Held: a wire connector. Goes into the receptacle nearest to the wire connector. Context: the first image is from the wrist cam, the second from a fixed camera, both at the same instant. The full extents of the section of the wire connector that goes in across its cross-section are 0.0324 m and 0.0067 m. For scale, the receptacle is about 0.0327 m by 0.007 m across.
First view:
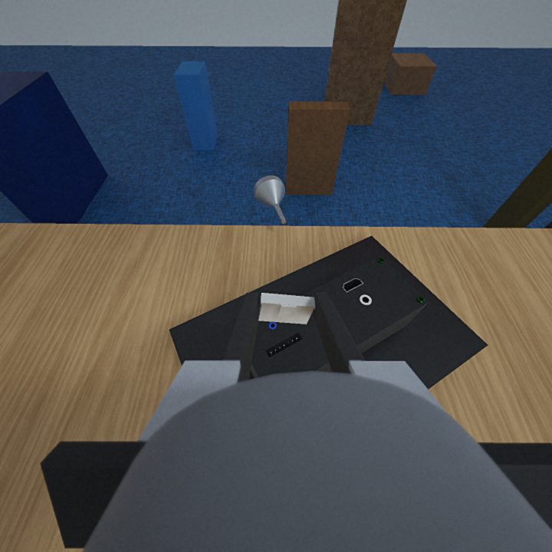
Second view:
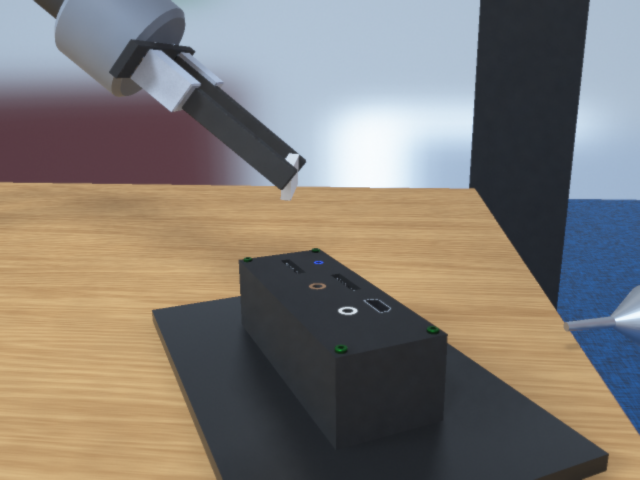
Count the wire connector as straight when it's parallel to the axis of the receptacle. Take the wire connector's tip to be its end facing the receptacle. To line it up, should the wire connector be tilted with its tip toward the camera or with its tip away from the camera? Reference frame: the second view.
Tilt it 9° with its tip toward the camera.
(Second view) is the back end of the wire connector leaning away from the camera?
no
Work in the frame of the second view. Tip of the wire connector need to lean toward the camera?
Yes
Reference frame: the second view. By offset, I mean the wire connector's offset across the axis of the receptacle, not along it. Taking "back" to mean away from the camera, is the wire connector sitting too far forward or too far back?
too far back
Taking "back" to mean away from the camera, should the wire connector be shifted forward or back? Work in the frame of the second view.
forward
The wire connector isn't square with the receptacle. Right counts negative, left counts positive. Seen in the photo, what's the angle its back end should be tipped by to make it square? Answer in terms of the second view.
3°
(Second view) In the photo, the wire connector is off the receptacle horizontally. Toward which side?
The left side
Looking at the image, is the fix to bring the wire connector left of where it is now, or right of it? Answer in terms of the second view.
The fix is to bring it right.
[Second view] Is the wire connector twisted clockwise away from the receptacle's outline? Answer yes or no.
Yes
